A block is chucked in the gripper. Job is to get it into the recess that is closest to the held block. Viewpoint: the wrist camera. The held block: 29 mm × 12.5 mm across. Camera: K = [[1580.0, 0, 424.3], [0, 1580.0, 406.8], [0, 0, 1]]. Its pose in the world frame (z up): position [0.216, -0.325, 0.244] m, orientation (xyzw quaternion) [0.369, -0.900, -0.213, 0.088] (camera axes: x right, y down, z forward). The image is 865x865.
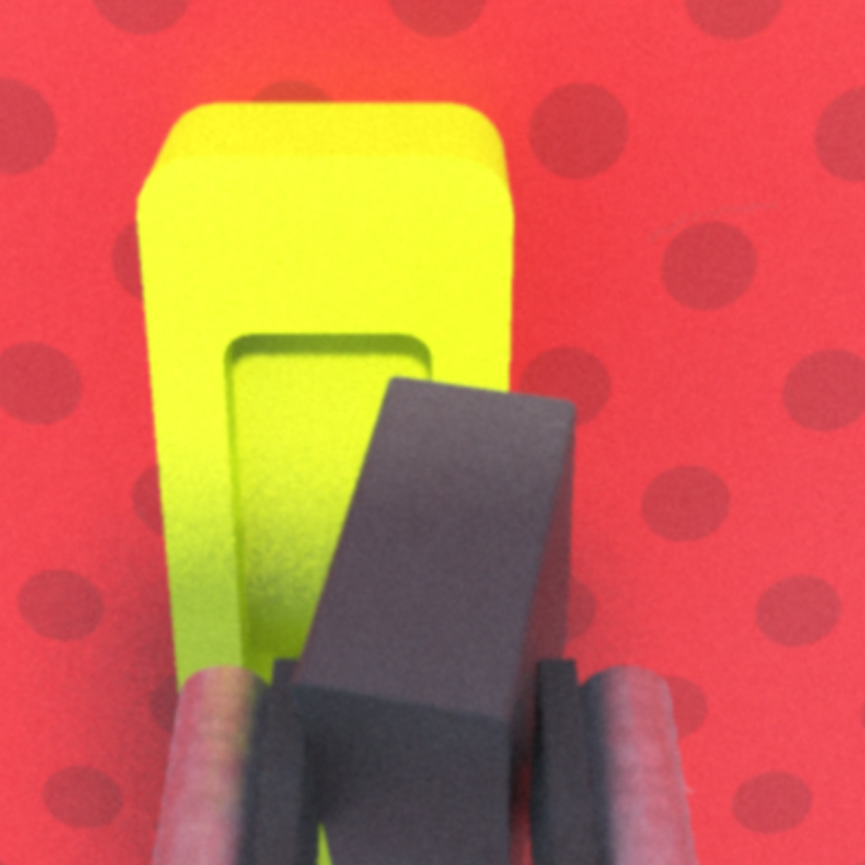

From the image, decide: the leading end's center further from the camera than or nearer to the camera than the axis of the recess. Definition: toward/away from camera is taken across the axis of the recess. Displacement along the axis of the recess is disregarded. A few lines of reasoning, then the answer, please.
Leading end at [485, 518], recess at [332, 523]
Gap along the axis ≈ 7.2 mm
Pushed straight in, it lands at [481, 469]
Its miss has a component of 56.4 px nearer to the camera
Scale that way ≈ 11.43 px/mm
Offset = 56.4 / 11.43 = 4.9 mm
Answer: Nearer
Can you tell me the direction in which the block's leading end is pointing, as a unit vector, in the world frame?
[0.12, -0.44, -0.89]
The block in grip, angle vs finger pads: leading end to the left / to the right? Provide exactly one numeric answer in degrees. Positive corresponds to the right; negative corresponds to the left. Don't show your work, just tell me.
13
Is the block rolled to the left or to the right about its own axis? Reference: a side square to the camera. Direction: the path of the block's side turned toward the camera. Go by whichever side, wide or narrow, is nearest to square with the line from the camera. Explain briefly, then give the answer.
Across its leading end, its midline runs from [400, 505] to [572, 532]
Square to the camera, that would run from [400, 497] to [570, 540]
So it's rolled about 9° to the left
Answer: Left
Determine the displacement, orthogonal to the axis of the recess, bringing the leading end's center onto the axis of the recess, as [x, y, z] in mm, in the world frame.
[4.8, 11.3, 0.0]
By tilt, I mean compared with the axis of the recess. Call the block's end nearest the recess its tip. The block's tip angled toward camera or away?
toward
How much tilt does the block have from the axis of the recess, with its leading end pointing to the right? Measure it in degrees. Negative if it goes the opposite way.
12
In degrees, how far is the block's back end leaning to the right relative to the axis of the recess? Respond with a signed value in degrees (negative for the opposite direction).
-12
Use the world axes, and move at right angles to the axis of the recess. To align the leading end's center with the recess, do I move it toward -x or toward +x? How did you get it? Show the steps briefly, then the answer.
Move to the right ≈ -11.2 mm, along [-0.73, -0.69, 0.00]
Move further from the camera ≈ 4.9 mm, along [-0.69, 0.73, 0.00]
x: -11.2 × -0.73 + 4.9 × -0.69 = 4.8 mm
Answer: +x
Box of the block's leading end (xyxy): [386, 373, 577, 640]
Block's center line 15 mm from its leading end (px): [439, 702]
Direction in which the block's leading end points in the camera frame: [0.22, -0.76, 0.61]
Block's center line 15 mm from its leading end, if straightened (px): [493, 640]
